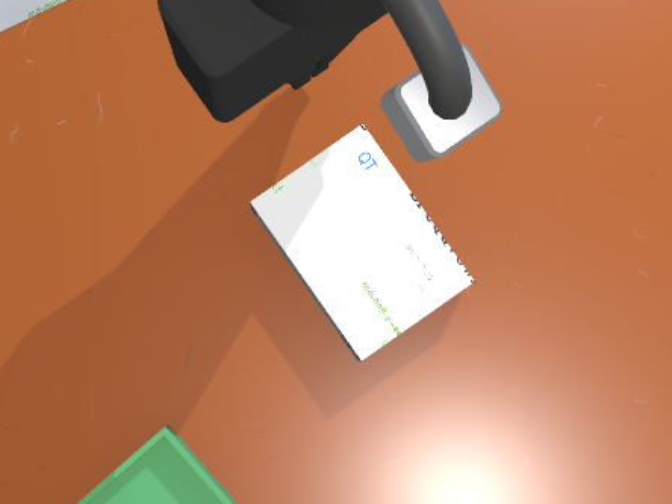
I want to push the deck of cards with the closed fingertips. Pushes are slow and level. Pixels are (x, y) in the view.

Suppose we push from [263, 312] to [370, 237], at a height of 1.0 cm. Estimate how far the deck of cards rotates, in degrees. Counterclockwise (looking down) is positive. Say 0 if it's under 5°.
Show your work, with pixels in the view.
In the view, it goes mostly right.
The center of mass is at [360, 244].
The push's line passes through the center of mass.
Pushing right, through the center of mass, slides it with almost no turn.
Answer: 0
